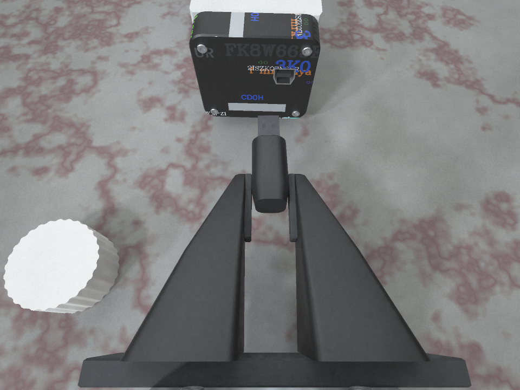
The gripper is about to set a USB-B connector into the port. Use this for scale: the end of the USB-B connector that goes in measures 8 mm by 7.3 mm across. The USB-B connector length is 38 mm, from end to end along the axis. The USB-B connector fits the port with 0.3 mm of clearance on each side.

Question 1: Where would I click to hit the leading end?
[267, 122]

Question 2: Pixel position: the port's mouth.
[284, 76]

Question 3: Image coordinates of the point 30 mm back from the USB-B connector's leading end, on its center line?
[270, 186]

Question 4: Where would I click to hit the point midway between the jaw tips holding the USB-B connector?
[269, 176]

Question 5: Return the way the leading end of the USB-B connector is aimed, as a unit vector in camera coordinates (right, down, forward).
[-0.01, -0.85, 0.53]

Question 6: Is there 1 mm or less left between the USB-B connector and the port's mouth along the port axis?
No

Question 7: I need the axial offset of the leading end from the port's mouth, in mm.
29.7 mm

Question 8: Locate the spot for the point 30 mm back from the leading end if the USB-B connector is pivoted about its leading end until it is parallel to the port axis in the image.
[266, 191]

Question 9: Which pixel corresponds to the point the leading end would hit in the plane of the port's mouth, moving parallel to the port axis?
[269, 67]

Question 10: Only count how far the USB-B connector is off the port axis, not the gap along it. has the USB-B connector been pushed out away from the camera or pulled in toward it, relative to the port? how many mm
pulled in toward the camera, 5.3 mm

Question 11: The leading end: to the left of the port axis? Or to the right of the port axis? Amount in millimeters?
Left, 6.7 mm

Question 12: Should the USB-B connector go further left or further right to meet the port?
right

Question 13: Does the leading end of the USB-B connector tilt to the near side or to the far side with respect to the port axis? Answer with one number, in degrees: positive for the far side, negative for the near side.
7

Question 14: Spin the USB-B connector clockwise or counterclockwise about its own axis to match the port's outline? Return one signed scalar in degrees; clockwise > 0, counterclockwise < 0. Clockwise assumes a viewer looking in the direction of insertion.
1
